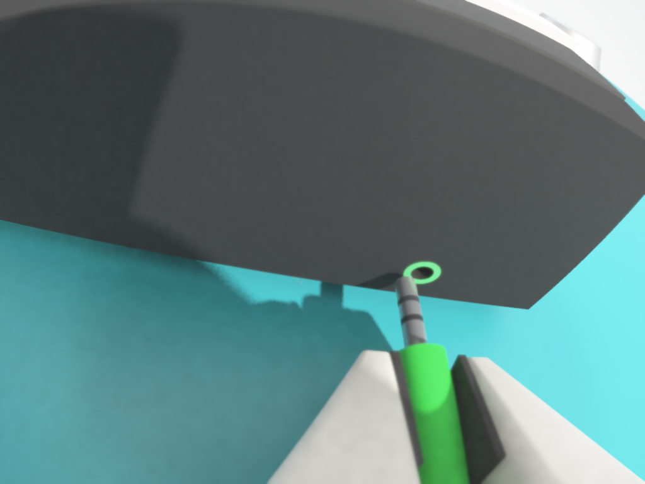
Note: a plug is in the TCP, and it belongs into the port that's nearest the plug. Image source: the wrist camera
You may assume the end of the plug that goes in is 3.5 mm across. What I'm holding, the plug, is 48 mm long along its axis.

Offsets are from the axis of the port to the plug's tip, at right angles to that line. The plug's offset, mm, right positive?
-3.1 mm
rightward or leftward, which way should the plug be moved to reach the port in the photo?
rightward
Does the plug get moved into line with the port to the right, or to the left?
right
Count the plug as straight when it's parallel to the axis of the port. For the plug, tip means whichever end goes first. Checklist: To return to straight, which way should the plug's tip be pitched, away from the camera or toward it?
The tip should be pitched 2° toward the camera.
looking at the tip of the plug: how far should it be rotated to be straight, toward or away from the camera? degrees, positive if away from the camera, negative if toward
-2°
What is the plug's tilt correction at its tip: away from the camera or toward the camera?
The tip needs 2° toward the camera.
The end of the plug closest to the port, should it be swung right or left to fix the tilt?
It should be swung right.
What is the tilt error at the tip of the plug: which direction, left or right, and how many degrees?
Left, 6°
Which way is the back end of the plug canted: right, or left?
It's canted right.
